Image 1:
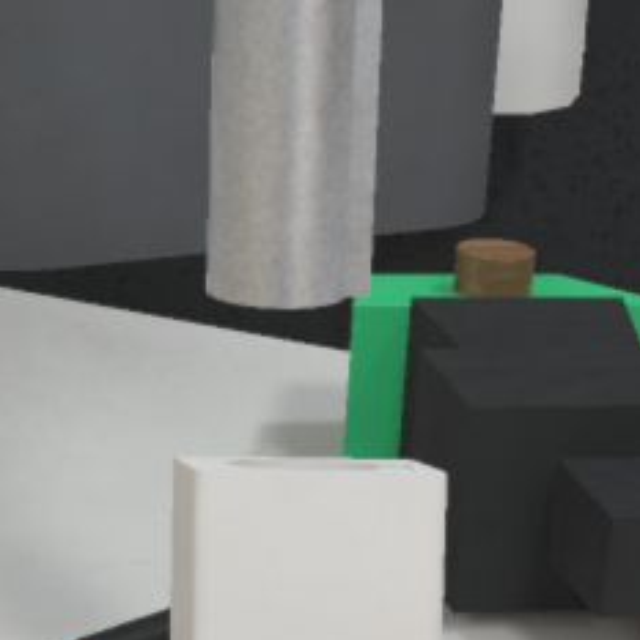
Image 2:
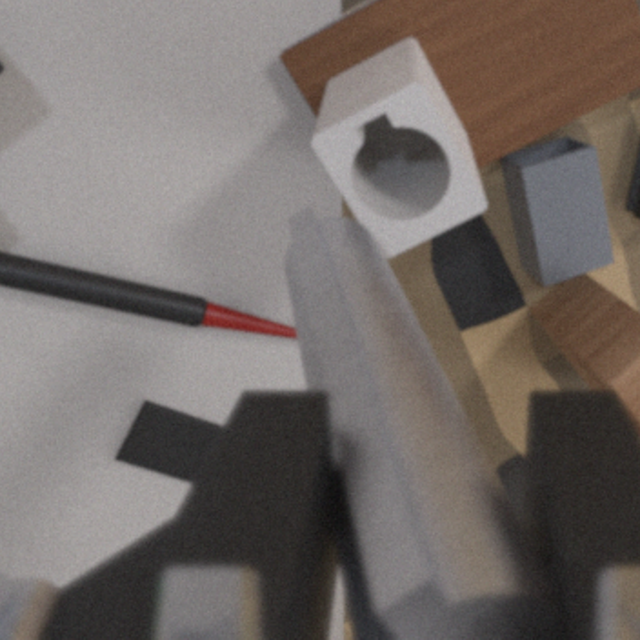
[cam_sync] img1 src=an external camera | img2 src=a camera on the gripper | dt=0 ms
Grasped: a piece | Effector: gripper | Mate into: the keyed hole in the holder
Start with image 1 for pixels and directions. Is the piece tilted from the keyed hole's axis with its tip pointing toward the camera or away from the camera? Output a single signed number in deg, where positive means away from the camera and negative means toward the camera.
12
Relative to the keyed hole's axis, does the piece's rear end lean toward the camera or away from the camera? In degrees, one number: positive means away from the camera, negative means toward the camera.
-12
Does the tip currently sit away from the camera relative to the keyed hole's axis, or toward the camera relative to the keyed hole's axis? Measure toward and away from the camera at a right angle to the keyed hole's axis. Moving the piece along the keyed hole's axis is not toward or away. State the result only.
away
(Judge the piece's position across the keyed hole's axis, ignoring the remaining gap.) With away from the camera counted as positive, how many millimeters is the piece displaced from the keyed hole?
15 mm
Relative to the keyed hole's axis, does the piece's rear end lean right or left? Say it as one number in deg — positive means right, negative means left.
1
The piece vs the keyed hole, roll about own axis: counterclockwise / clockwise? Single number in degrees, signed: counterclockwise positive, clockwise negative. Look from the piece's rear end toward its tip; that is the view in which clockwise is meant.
2
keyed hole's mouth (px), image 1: x=307, y=464
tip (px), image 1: x=276, y=292
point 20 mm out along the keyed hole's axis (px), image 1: x=311, y=298
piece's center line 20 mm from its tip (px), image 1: x=281, y=131
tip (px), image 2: x=333, y=262
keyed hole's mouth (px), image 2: x=401, y=174
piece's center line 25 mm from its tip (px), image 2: x=354, y=323
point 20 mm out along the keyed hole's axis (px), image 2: x=402, y=214
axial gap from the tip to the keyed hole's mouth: 20 mm
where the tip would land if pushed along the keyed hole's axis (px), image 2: x=339, y=217
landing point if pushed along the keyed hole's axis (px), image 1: x=272, y=455
